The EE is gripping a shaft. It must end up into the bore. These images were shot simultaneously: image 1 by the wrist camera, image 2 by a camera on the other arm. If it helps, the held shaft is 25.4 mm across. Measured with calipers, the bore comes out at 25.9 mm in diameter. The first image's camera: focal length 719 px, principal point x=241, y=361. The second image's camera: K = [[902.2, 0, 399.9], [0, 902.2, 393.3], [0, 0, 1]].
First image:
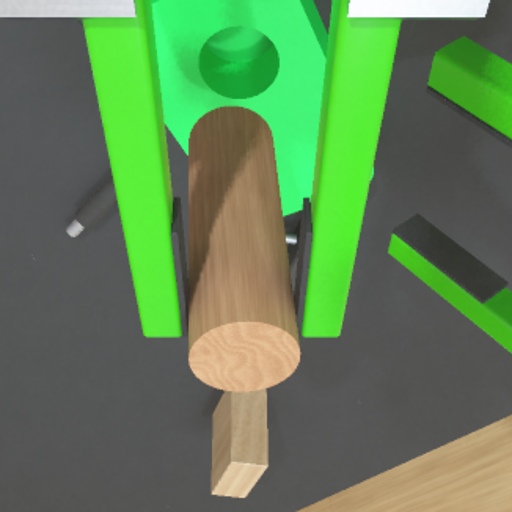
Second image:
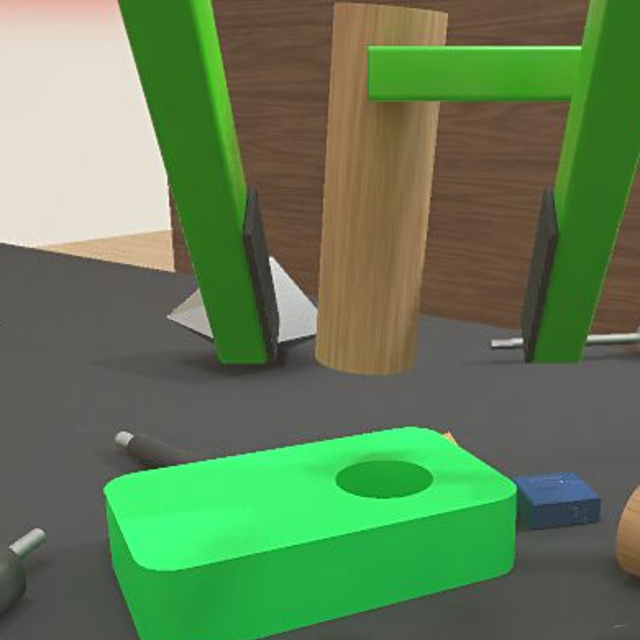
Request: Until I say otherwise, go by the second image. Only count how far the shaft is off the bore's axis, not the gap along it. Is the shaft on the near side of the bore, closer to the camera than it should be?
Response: No
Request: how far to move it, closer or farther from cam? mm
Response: closer, 2.5 mm
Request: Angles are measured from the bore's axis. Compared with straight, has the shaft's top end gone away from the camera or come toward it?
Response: Toward
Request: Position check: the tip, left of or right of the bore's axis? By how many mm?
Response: Left, 4.7 mm
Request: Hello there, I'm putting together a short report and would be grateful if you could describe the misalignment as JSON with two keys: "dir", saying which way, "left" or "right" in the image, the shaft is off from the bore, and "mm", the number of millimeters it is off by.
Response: {"dir": "left", "mm": 4.7}
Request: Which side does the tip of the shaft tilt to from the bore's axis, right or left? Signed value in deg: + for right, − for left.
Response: -5
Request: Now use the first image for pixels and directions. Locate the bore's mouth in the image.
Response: x=239, y=64
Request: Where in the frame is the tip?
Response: x=230, y=144
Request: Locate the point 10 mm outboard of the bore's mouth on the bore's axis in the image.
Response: x=238, y=83
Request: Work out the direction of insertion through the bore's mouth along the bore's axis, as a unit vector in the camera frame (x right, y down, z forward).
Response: [0.00, -0.83, 0.55]
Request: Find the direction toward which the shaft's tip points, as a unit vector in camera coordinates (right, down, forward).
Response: [-0.05, -0.78, 0.62]
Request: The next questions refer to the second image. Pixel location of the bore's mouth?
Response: x=384, y=478
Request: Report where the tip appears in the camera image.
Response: x=364, y=358
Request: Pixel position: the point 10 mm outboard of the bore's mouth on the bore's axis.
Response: x=383, y=442
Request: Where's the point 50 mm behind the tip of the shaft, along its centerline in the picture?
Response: x=380, y=157
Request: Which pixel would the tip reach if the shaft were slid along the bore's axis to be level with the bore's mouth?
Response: x=366, y=474
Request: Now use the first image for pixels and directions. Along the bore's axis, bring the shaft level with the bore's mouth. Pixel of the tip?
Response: x=231, y=77
